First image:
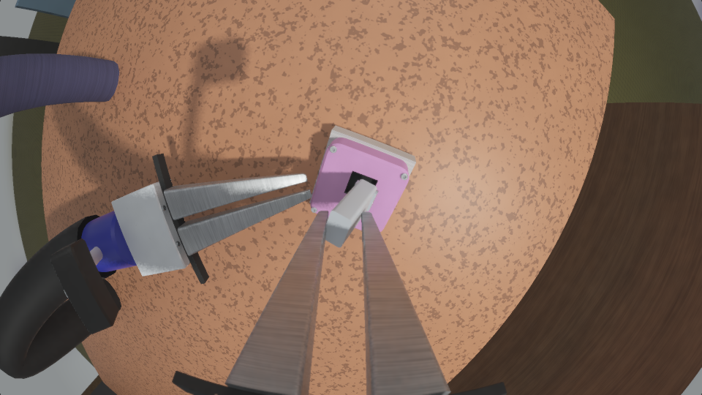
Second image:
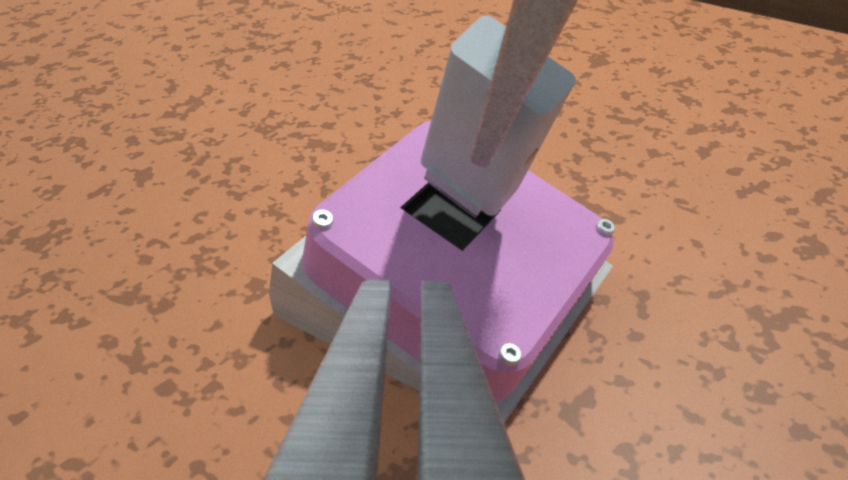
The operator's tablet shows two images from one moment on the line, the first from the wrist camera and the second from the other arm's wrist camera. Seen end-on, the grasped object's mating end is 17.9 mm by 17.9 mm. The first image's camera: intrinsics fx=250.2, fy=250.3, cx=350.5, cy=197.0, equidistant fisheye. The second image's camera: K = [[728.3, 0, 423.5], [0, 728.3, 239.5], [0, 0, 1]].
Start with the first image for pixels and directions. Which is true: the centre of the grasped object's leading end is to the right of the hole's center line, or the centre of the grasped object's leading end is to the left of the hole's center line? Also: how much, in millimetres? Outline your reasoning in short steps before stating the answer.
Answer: Leading end at [366, 192], hole at [360, 186]
Gap along the axis ≈ 6.2 mm
Pushed straight in, it lands at [366, 188]
Its miss has a component of 6.4 px to the right
Scale that way ≈ 1.23 px/mm
Offset = 6.4 / 1.23 = 5.2 mm
So: right, 5.2 mm
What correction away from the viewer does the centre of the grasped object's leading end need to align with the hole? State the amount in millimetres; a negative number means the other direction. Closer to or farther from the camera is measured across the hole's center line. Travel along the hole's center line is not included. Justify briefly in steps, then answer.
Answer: The first image: leading end at [366, 192], hole at [360, 186]
The second image: leading end at [465, 184], hole at [451, 208]
Let g be the gap along the axis, d the offset away from the first image's camera, and s the offset to the right in the first image
s ≈ 5.2 mm
In the first image it looks 3.1 mm out along the axis: 0.48 g + 0.88 d - 0.02 s = 3.1
In the second image it looks 8.0 mm out along the axis: 0.71 g - 0.11 d + 0.7 s = 8.0
Solving: g = 6.2 mm, d = 0.3 mm
So: -0.3
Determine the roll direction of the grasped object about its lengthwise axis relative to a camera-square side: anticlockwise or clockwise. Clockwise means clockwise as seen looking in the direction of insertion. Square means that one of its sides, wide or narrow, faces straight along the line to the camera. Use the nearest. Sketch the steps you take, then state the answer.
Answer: Across its leading end, its midline runs from [358, 188] to [373, 196]
Square to the camera, that would run from [359, 186] to [372, 197]
So it's rolled about 12° anticlockwise
So: anticlockwise
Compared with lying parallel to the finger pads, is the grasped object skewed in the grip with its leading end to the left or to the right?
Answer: right
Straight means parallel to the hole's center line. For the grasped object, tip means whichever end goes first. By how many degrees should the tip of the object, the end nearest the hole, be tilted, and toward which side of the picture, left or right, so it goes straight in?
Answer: 15° to the left
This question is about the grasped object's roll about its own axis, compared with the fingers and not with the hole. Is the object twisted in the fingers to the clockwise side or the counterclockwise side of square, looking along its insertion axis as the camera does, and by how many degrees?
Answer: the clockwise side, 18 degrees
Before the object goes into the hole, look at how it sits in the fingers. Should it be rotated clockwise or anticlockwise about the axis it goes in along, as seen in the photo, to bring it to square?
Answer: It should be rotated anticlockwise.
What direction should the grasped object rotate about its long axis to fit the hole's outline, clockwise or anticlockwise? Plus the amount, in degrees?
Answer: 0°
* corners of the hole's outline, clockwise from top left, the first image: [353, 171], [376, 180], [367, 201], [345, 192]
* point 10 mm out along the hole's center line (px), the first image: [359, 192]
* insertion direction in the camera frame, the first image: [0.15, -0.50, 0.85]
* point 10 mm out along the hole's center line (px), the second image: [460, 185]
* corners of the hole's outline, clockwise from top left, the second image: [403, 207], [442, 172], [498, 210], [461, 248]
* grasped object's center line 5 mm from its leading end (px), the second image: [469, 175]
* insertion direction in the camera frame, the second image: [-0.23, 0.63, 0.74]
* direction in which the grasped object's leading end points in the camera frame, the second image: [-0.15, 0.43, 0.89]
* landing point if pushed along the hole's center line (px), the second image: [459, 198]
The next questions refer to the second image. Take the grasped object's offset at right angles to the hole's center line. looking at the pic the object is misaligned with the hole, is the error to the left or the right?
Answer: to the right
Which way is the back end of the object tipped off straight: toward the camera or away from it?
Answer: The back end is tipped toward the camera.
